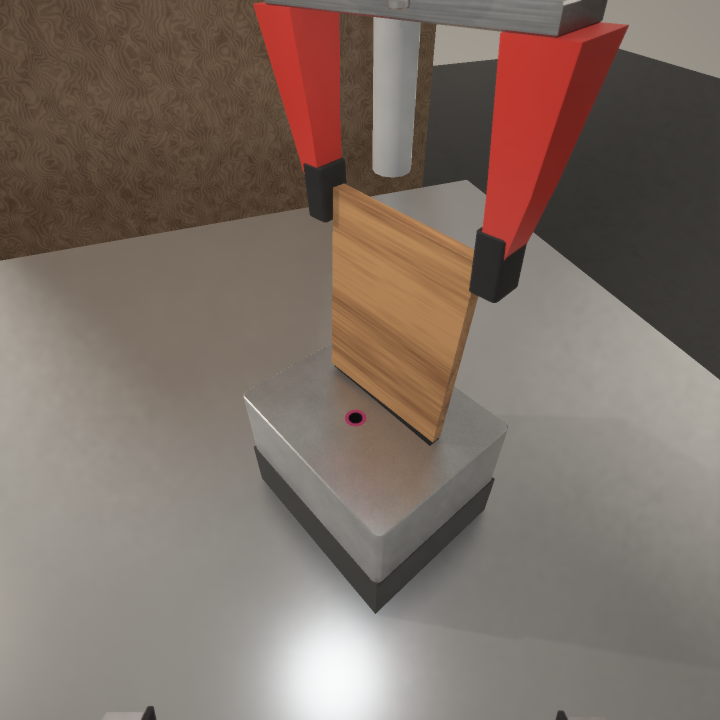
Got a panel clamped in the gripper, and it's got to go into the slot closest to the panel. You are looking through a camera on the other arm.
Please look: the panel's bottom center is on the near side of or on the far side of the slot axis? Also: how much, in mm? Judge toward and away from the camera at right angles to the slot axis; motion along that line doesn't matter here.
0.1 mm to the far side

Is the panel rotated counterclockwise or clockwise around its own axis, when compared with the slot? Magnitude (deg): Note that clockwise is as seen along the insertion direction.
3° counterclockwise

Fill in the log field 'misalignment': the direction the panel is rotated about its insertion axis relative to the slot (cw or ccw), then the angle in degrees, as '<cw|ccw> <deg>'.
ccw 3

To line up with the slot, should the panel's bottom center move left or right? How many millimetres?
0.1 mm right

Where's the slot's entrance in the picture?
[382, 399]

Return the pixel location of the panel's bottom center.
[382, 397]

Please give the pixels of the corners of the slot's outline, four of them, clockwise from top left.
[333, 365], [343, 360], [439, 438], [429, 446]

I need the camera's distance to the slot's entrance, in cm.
24.1 cm

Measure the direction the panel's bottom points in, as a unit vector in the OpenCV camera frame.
[-0.05, 0.71, 0.70]

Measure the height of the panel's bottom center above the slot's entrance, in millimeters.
1.7

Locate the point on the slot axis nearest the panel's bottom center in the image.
[382, 397]

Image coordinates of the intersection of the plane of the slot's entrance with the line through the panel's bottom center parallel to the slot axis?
[382, 399]

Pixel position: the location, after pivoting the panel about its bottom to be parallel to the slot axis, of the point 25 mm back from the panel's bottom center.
[384, 360]
